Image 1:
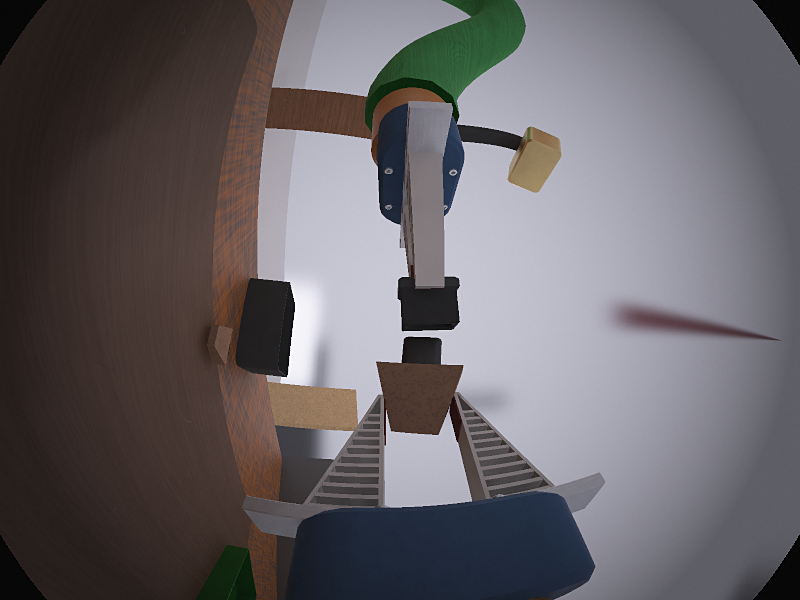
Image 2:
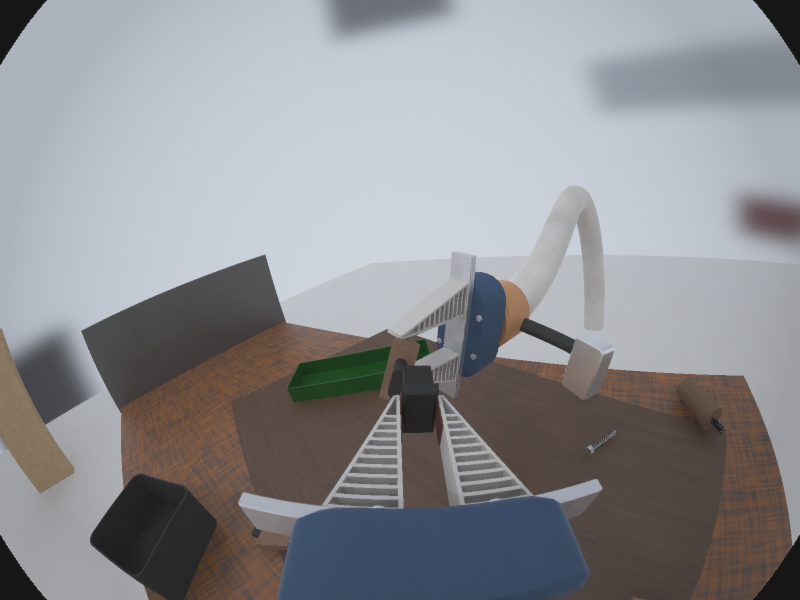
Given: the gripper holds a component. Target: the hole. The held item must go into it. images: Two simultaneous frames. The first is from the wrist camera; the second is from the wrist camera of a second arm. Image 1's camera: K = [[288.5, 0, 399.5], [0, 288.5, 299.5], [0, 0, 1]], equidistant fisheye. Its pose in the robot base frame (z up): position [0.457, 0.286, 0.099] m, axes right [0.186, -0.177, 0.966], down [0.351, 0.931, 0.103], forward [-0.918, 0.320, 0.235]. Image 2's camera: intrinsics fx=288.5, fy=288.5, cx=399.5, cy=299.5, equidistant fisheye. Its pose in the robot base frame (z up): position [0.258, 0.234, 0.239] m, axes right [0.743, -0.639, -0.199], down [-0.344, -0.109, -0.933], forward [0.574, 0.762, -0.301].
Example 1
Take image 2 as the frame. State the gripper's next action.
Swing the component's tail end 5° to the left and 8° toward the viewer, pivoting on its leading end. Roll it 12° clockwise, as seen from its tail end. Shift the component 10.7 mm to the right and 1.6 mm toward the viewer. Then push it straight in.

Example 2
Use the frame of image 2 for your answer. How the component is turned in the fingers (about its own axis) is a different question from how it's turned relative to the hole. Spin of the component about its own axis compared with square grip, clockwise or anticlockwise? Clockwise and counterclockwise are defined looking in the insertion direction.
anticlockwise
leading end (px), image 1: x=422, y=339
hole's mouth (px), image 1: x=429, y=327
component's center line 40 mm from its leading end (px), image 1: x=416, y=416
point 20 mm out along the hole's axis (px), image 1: x=432, y=368
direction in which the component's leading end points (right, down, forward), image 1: [0.09, -0.90, 0.43]
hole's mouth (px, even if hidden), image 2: x=415, y=385
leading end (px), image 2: x=396, y=384
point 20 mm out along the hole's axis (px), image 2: x=413, y=365
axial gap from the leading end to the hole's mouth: 3.6 mm
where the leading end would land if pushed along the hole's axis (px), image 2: x=396, y=388
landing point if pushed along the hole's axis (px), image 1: x=422, y=332

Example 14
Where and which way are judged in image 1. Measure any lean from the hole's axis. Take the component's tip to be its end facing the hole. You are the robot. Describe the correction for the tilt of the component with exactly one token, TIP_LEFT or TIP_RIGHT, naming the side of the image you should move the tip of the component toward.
TIP_LEFT

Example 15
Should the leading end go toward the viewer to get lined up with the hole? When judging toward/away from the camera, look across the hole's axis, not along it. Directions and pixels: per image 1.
yes

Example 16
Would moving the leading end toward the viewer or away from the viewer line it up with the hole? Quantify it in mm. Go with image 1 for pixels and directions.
toward, 10.1 mm

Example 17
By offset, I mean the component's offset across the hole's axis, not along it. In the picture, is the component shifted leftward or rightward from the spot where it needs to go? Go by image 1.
It's shifted leftward.

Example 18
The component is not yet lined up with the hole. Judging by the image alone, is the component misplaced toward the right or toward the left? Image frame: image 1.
Toward the left
